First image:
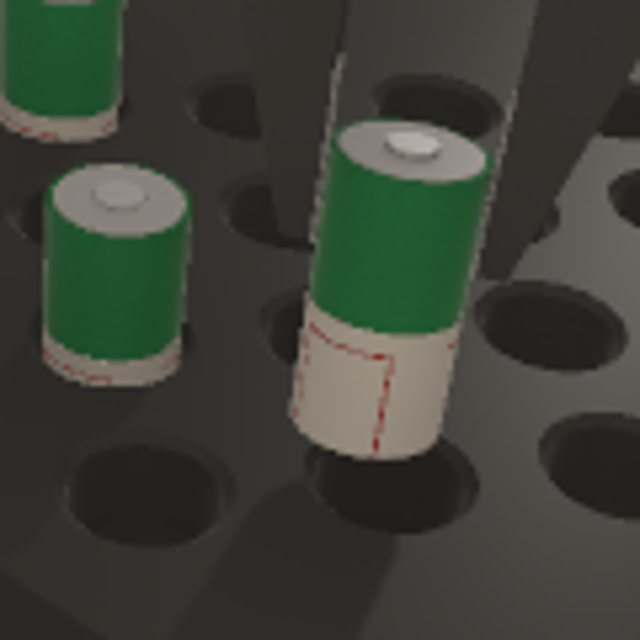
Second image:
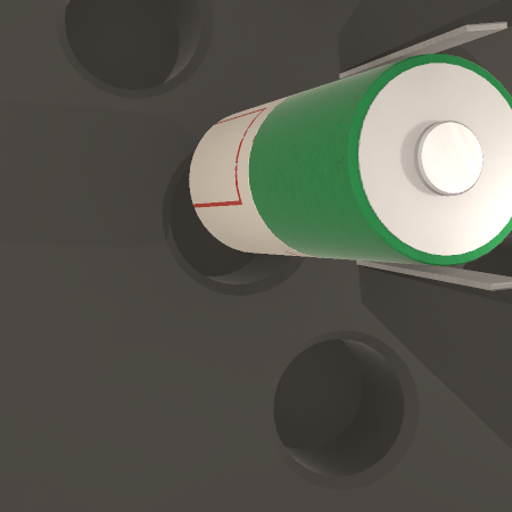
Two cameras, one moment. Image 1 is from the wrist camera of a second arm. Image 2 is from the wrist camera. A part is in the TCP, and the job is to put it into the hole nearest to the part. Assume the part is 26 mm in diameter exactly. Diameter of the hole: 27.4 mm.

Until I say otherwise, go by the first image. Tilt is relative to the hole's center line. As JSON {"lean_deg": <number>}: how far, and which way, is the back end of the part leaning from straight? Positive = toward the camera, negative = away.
{"lean_deg": -8}
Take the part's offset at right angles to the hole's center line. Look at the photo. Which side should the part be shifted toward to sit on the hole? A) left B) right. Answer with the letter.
B
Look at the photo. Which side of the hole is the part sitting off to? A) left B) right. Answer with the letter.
A
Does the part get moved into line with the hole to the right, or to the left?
right
